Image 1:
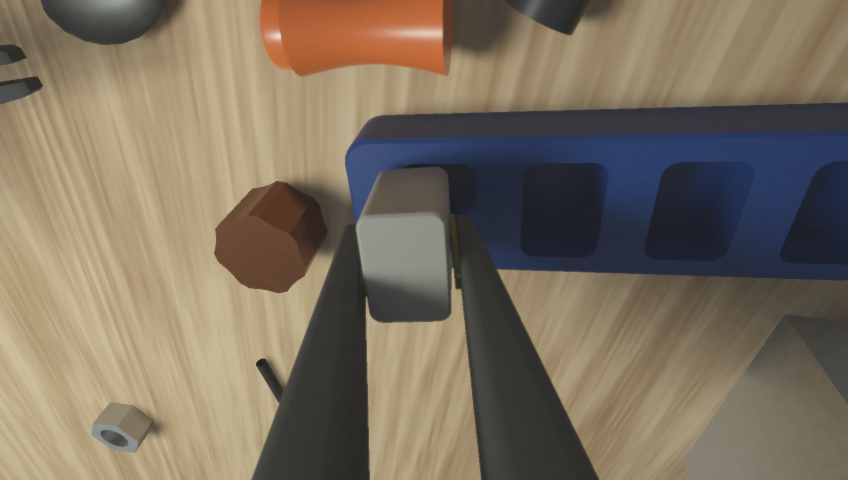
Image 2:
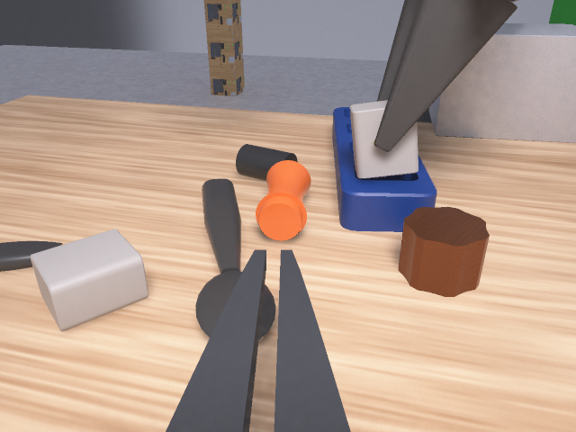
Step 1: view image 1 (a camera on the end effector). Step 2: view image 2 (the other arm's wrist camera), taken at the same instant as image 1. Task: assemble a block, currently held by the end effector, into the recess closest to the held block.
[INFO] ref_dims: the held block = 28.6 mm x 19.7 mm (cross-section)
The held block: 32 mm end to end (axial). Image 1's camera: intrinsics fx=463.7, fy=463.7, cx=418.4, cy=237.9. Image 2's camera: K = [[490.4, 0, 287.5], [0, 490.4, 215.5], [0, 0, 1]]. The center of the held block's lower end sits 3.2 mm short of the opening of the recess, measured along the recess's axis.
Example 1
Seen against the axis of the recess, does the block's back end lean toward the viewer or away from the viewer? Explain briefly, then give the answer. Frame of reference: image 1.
If it were straight, the block would be seen about 33° from end-on
It's seen about 24° from end-on
Its back end leans 33 - 24 = 9° toward the viewer, so its leading end points away from the viewer
=> Toward

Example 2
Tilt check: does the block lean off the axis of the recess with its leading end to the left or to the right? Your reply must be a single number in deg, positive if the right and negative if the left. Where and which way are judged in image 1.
-3

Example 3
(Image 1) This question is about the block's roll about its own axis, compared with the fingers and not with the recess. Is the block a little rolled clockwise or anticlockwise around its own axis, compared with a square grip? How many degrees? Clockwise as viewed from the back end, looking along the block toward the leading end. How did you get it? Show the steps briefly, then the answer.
Across its leading end, its midline runs from [383, 216] to [447, 213]
Square in the fingers, that would run from [383, 217] to [447, 213]
So it's rolled about 0°
=> 0°

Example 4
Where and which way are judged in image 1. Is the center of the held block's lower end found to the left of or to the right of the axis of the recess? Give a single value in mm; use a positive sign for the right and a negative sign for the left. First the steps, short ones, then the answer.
Leading end at [415, 215], recess at [439, 211]
Gap along the axis ≈ 3.2 mm
Pushed straight in, it lands at [417, 209]
Its miss has a component of 21.8 px to the left
Scale that way ≈ 3.43 px/mm
Offset = 21.8 / 3.43 = 6.4 mm
=> -6.4

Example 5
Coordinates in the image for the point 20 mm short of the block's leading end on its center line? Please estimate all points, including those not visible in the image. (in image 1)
[409, 248]

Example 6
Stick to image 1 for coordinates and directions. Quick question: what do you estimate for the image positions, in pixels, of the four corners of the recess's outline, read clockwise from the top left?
[397, 164], [476, 163], [477, 254], [407, 253]

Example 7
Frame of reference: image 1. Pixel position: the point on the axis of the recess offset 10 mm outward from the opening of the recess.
[434, 230]

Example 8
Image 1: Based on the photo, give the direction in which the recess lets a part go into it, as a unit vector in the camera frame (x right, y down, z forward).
[0.16, -0.57, 0.81]

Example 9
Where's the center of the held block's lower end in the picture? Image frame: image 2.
[385, 170]

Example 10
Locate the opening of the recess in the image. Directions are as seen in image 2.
[385, 171]

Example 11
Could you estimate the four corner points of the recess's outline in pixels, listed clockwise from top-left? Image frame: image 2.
[352, 163], [412, 163], [420, 180], [355, 179]

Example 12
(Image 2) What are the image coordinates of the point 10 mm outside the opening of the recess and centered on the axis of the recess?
[386, 152]

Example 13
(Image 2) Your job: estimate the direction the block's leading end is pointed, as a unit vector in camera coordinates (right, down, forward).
[0.13, 0.92, 0.36]

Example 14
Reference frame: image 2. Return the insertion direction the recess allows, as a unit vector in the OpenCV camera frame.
[0.01, 0.88, 0.47]

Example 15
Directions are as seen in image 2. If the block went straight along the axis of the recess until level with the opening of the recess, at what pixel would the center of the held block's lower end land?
[385, 176]
